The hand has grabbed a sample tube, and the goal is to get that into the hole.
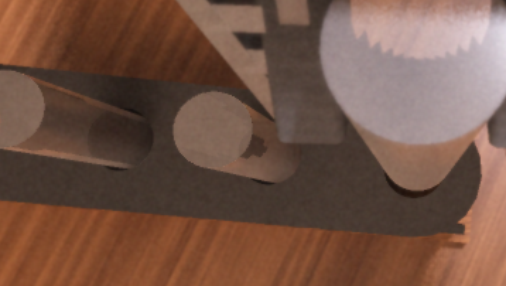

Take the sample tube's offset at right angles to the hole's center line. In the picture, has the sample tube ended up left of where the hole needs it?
No
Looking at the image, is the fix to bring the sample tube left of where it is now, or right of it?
The fix is to bring it left.
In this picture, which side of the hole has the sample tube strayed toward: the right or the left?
It has strayed toward the right.
